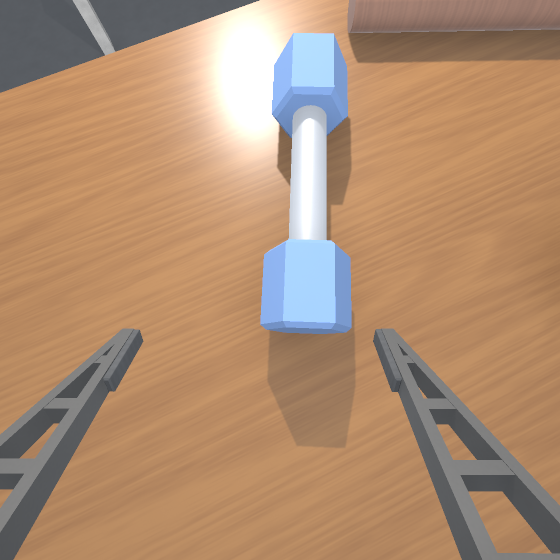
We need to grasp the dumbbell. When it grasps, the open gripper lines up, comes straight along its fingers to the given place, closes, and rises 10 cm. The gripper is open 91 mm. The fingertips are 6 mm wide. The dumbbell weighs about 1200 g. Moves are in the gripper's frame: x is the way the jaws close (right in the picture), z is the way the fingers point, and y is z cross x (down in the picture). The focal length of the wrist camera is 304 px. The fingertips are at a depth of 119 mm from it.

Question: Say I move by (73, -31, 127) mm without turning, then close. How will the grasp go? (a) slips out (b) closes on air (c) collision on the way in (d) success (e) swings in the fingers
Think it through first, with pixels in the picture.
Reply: Open fingertips: (307, 177) and (439, 176)
Their height above the table: 18 mm
Way in: a finger hits the dumbbell at (306, 192).
Answer: c
